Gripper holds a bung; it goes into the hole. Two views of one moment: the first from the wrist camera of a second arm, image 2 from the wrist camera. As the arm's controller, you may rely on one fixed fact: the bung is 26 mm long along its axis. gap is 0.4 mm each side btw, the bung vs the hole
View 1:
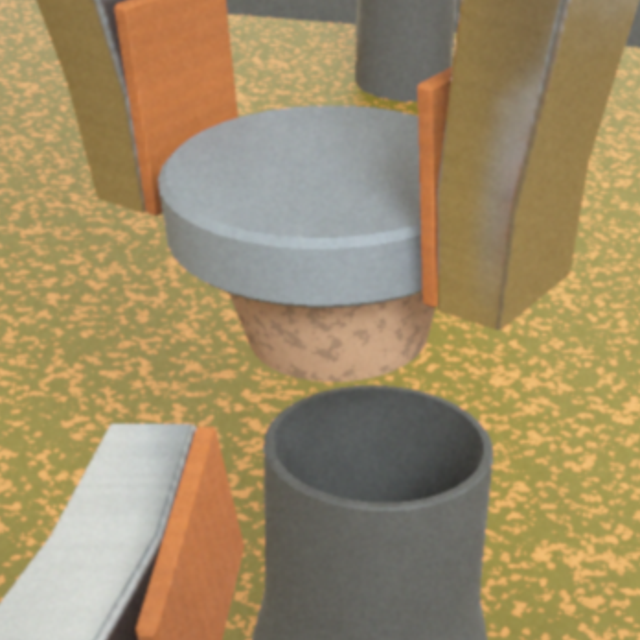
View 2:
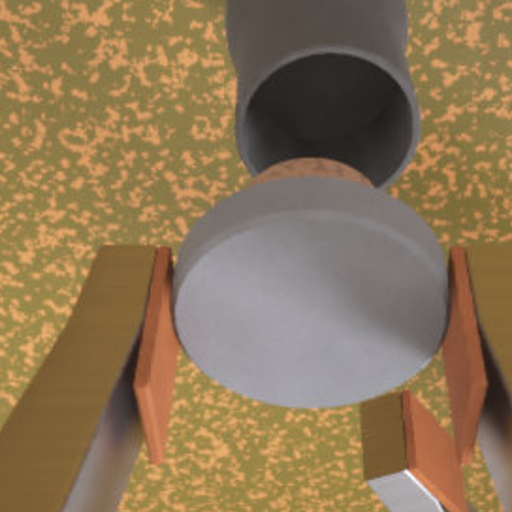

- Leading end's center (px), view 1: (339, 334)
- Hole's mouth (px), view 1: (380, 442)
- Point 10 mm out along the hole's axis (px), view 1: (382, 387)
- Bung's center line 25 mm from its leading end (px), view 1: (328, 175)
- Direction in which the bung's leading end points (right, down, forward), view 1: [-0.05, 0.79, 0.61]
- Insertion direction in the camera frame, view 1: [-0.12, 0.82, 0.57]
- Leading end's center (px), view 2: (310, 217)
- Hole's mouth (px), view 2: (328, 132)
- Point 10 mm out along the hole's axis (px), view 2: (331, 160)
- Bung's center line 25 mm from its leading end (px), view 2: (310, 317)
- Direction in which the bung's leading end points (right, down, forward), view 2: [0.00, -0.70, 0.71]
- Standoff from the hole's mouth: 20.1 mm
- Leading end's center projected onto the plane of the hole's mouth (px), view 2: (306, 157)
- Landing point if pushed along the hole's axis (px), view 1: (337, 448)
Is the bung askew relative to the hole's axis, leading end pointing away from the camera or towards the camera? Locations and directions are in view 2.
Towards
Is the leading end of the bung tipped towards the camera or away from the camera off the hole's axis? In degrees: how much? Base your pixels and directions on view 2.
Towards, 4.0 degrees
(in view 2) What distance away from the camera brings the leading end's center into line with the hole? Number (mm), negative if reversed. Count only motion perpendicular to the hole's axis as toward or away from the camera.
-5.2
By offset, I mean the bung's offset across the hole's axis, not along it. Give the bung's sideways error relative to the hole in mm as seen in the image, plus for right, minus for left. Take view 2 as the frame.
-4.7 mm
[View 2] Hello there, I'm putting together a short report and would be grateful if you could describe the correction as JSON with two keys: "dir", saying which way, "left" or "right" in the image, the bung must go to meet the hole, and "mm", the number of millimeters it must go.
{"dir": "right", "mm": 4.7}
